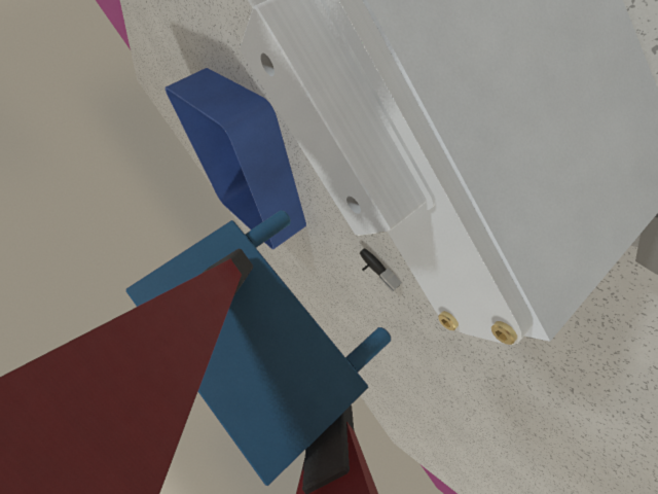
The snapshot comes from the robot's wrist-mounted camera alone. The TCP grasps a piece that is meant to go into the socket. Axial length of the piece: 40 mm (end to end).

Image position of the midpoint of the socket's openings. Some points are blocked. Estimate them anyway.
(312, 137)

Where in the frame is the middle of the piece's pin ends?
(334, 272)

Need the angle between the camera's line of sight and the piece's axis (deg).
72

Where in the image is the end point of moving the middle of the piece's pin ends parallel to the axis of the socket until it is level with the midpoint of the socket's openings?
(372, 242)

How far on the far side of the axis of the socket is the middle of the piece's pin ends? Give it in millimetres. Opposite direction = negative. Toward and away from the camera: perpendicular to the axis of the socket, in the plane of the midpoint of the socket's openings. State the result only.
+5.1

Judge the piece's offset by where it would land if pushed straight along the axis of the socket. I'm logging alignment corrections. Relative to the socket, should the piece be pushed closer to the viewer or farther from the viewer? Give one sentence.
It should be pushed closer to the viewer.

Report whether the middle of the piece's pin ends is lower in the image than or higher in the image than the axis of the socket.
Lower

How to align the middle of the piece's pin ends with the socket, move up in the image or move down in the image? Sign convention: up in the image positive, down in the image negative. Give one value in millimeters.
+30.2

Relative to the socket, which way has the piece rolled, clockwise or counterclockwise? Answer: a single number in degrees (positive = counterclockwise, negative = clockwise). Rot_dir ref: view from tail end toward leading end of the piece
+23

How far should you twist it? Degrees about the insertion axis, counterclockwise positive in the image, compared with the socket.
-23

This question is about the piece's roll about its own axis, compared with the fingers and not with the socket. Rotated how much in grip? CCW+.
+23°

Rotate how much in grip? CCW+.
-23°

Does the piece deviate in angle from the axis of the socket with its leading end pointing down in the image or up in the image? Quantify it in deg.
0°

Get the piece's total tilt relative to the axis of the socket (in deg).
0
